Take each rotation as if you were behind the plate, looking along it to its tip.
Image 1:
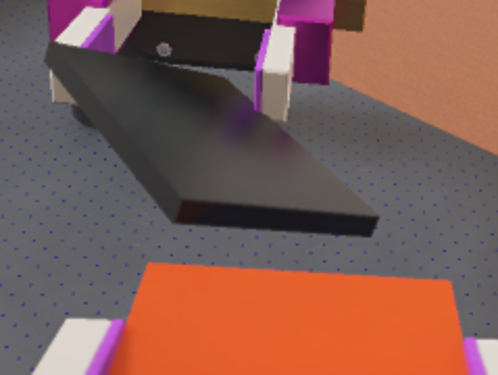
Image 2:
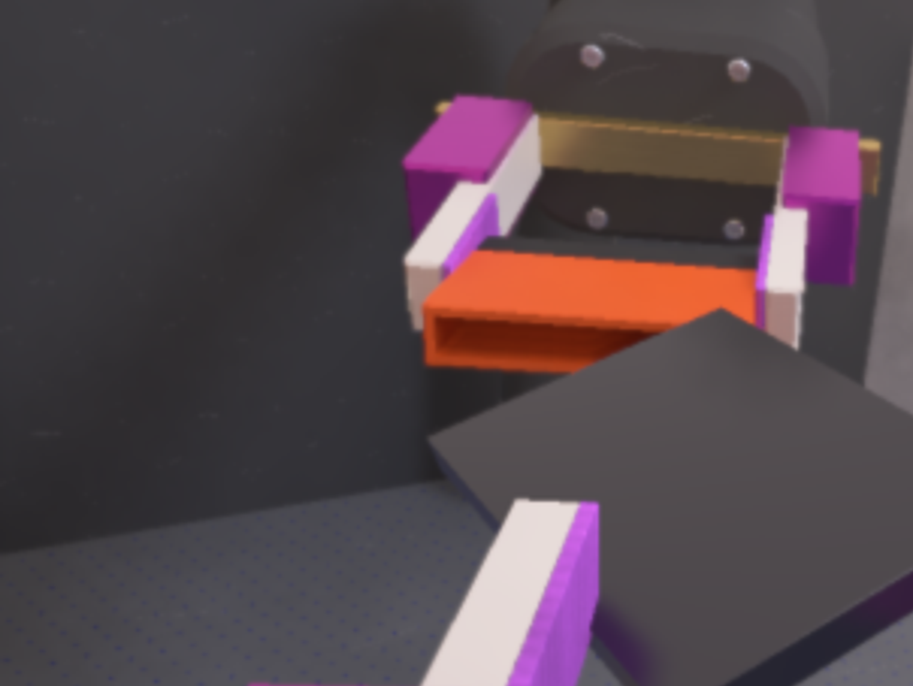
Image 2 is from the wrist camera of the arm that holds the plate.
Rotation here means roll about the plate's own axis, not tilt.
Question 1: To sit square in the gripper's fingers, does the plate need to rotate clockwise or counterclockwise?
clockwise

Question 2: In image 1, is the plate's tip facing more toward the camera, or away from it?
toward

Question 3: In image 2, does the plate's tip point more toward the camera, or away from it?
away
